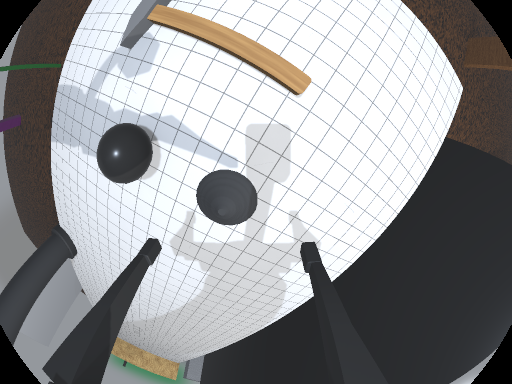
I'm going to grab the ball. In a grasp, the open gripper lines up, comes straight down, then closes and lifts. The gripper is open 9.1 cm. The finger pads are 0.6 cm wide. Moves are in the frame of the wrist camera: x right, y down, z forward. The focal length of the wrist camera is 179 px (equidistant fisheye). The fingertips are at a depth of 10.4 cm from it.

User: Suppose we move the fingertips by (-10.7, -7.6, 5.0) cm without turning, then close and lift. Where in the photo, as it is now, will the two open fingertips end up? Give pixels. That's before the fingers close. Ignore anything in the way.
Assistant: (108, 156) and (171, 147)

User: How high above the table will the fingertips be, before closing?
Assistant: 1.0 cm

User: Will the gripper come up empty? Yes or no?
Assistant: No

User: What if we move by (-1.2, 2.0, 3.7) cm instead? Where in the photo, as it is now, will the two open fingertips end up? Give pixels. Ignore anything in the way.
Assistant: (170, 253) and (273, 257)

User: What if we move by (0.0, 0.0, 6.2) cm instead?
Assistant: (191, 227) and (284, 227)
